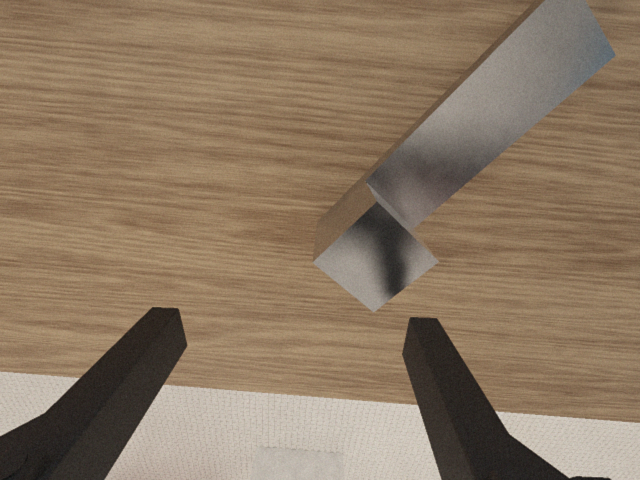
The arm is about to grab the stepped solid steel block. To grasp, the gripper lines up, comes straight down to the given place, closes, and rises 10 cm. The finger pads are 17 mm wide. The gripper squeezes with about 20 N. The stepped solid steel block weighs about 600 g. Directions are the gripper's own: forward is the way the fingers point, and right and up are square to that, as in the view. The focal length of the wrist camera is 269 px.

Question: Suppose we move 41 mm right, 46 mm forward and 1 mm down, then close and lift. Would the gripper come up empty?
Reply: Yes

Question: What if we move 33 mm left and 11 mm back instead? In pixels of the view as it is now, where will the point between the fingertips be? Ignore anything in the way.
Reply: (183, 353)

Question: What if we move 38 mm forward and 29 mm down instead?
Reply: (303, 322)
